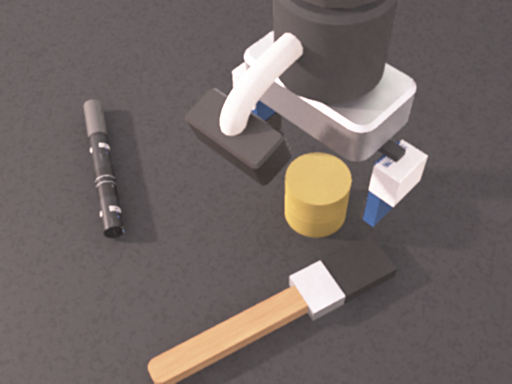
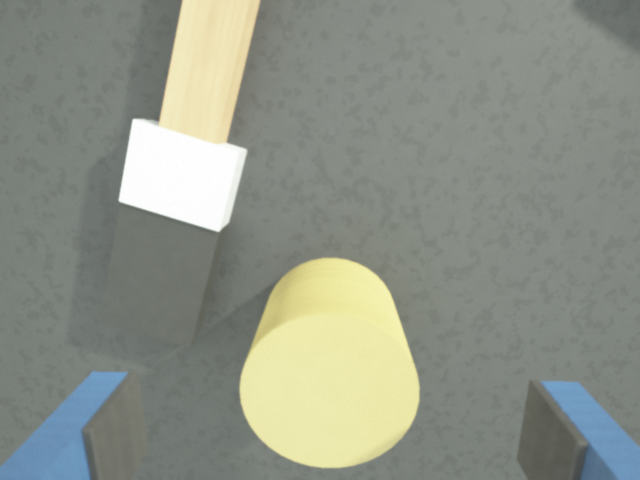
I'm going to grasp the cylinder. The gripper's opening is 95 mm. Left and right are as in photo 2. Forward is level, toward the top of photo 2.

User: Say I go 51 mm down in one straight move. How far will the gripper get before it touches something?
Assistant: About 41 mm
